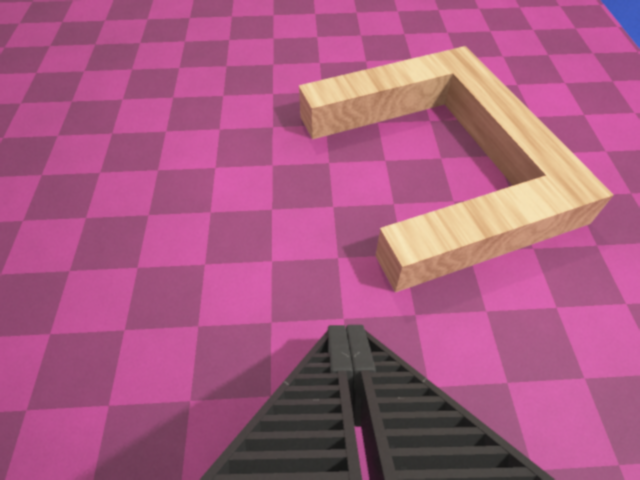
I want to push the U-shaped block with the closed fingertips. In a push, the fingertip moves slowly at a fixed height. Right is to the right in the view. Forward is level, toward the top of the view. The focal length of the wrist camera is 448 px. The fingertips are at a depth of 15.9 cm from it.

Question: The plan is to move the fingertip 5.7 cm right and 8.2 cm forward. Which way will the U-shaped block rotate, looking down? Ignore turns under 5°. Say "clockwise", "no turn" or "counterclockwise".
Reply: counterclockwise

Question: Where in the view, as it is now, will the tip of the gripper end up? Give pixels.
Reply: (464, 177)

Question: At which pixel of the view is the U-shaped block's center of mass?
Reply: (456, 144)

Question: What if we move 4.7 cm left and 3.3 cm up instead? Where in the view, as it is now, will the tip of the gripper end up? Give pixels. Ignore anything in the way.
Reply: (191, 307)

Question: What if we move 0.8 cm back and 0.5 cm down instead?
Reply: (345, 376)

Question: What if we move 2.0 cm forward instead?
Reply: (344, 297)

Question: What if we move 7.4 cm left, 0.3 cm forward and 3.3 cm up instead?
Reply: (104, 298)

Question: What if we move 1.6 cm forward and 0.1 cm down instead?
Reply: (344, 310)

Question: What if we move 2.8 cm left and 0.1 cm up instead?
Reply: (267, 348)
